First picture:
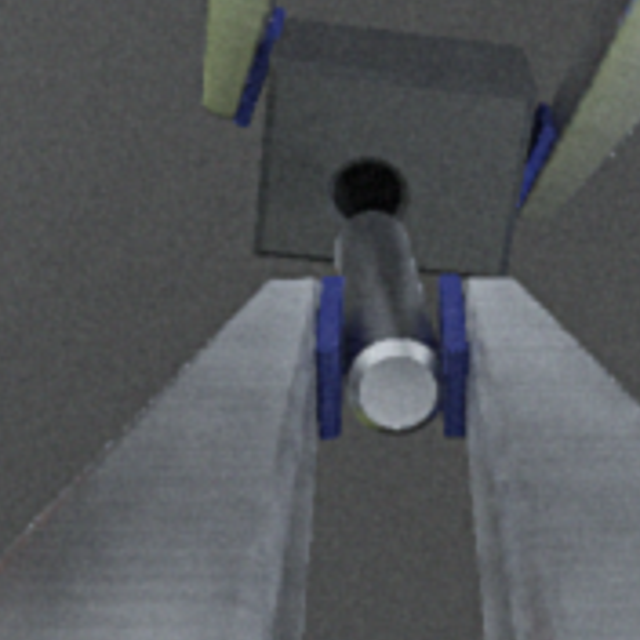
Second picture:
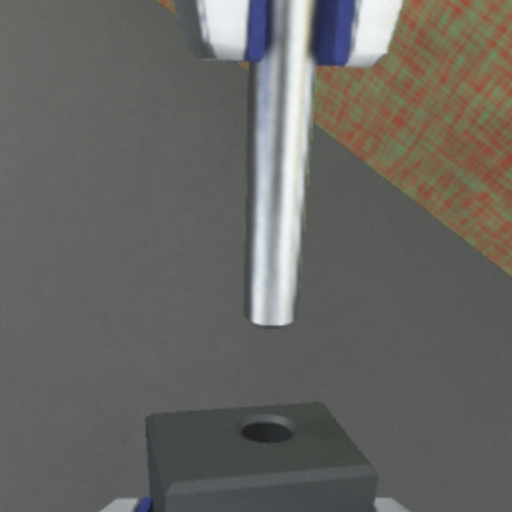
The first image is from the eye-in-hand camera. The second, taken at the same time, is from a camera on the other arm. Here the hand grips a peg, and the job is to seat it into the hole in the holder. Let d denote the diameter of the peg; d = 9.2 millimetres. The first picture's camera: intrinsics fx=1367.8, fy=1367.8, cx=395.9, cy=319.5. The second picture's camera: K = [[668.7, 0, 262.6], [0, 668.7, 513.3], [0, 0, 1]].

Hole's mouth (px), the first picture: (367, 197)
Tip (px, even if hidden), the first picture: (372, 244)
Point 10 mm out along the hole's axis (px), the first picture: (366, 222)
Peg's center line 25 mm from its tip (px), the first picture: (382, 301)
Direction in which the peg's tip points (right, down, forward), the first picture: [-0.06, -0.30, 0.95]
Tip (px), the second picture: (270, 319)
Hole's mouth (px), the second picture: (266, 428)
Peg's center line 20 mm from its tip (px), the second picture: (276, 193)
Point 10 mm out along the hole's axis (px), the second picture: (269, 378)
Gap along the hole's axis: 0.0211 m
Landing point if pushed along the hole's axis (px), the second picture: (264, 431)
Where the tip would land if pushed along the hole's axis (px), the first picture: (373, 189)
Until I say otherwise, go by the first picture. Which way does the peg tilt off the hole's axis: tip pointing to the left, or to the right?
Left
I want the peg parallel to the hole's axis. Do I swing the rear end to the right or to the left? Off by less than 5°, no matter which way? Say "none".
none
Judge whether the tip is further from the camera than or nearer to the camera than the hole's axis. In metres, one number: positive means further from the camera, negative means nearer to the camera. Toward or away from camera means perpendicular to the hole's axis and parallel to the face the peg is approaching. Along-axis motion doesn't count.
-0.0012
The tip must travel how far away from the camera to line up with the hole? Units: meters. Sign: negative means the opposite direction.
+0.0012
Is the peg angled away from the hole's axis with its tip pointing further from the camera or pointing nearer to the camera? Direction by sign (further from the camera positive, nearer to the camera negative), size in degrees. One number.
+8
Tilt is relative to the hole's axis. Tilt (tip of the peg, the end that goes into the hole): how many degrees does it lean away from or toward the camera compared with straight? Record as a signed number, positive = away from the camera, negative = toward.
8°
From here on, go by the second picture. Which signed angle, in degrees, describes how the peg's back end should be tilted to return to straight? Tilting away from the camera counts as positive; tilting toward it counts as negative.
+8°
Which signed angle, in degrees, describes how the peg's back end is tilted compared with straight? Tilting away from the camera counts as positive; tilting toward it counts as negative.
-8°
